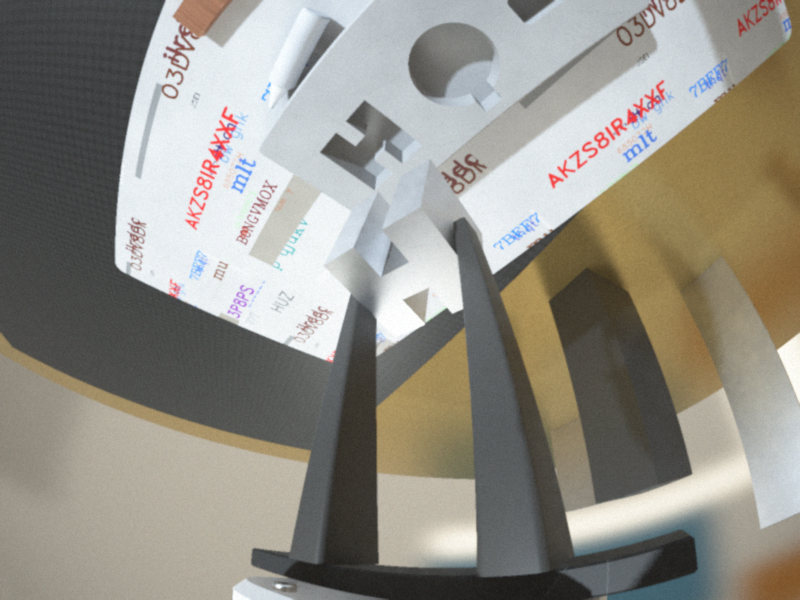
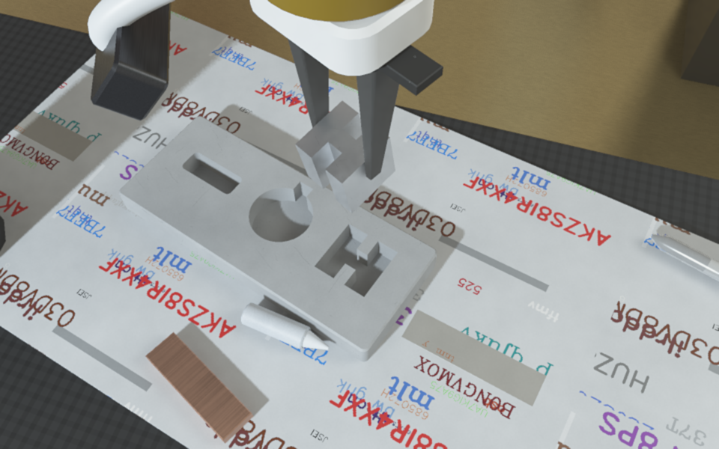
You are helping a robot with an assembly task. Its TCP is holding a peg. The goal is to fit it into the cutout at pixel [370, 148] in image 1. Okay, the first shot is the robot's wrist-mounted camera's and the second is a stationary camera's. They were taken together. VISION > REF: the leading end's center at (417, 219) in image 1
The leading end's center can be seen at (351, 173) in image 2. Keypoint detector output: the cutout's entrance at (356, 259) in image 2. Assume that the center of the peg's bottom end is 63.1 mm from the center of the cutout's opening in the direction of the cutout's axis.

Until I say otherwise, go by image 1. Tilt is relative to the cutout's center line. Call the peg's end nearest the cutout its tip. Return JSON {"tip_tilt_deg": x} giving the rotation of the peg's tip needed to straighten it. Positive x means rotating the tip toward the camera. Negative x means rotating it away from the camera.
{"tip_tilt_deg": 7}
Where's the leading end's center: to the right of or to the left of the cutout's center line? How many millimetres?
Right, 23.5 mm
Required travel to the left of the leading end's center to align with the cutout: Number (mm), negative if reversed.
+23.5
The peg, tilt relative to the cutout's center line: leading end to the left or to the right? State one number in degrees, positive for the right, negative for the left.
+8
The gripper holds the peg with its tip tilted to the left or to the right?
The tip is tilted to the right.
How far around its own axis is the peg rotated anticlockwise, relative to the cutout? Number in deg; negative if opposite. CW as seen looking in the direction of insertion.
-11
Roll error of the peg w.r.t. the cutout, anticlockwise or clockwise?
Clockwise
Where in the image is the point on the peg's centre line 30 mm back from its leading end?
(408, 265)
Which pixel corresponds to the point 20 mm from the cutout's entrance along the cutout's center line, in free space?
(366, 165)
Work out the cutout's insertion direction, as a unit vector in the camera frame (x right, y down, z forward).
[0.01, -0.77, 0.64]
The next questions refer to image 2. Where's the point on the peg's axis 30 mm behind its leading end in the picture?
(344, 148)
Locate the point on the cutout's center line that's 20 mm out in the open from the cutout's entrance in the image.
(355, 243)
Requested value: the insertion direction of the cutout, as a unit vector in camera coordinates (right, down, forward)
[0.02, 0.53, 0.85]
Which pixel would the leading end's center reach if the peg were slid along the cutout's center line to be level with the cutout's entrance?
(353, 228)
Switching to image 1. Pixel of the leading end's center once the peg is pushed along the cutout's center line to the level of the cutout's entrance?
(413, 150)
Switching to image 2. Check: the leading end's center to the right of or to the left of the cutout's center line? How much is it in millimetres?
Left, 0.7 mm
